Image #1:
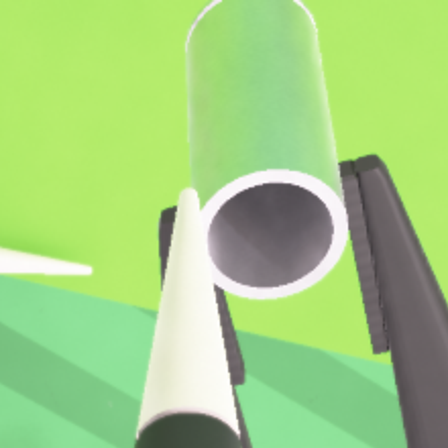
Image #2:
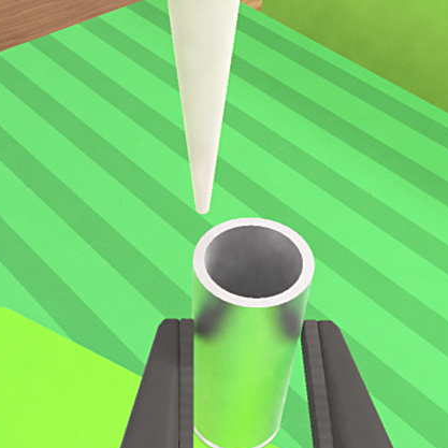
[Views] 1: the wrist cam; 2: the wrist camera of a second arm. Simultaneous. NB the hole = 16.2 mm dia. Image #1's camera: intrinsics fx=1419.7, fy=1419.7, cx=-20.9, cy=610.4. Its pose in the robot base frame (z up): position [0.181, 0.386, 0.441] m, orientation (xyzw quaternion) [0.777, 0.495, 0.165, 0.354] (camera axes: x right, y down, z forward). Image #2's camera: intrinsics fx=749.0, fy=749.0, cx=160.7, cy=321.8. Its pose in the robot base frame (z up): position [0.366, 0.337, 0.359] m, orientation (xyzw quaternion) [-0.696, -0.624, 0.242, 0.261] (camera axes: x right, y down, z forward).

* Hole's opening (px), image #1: [269, 236]
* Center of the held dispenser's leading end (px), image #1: [188, 195]
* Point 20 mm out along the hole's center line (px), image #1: [279, 334]
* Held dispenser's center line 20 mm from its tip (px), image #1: [188, 293]
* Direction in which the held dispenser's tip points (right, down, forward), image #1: [0.10, -0.76, 0.64]
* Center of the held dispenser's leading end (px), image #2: [202, 209]
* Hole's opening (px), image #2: [253, 260]
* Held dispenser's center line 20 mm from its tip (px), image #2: [202, 111]
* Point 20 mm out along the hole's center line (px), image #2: [265, 166]
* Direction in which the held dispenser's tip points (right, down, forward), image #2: [0.04, 0.61, 0.79]
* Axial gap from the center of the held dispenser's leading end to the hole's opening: 1.6 mm
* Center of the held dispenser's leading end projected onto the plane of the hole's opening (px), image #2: [202, 216]
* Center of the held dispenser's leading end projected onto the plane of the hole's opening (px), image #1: [188, 188]
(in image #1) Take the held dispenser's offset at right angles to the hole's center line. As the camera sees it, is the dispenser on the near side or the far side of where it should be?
the near side
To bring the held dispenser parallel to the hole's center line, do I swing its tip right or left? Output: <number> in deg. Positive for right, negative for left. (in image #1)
-1
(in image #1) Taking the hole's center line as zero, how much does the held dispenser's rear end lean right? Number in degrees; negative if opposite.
-1
